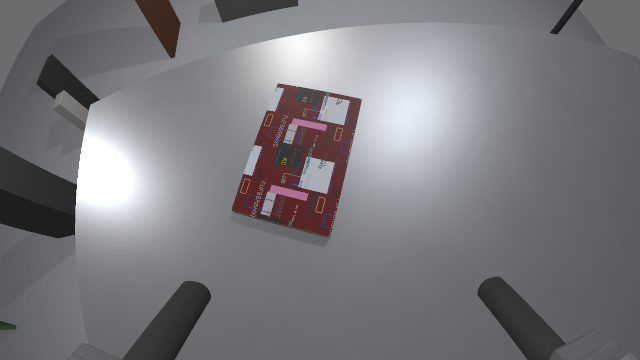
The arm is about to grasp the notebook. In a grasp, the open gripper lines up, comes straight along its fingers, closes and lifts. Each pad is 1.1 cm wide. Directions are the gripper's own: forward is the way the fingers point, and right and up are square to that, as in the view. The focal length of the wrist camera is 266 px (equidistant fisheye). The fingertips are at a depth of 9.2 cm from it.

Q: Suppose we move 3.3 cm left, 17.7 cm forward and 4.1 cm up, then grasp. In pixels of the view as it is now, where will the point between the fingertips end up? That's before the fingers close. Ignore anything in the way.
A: [300, 146]

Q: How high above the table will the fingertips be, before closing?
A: 0.8 cm

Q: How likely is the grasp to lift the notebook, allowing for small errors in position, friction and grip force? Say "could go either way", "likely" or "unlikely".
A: likely
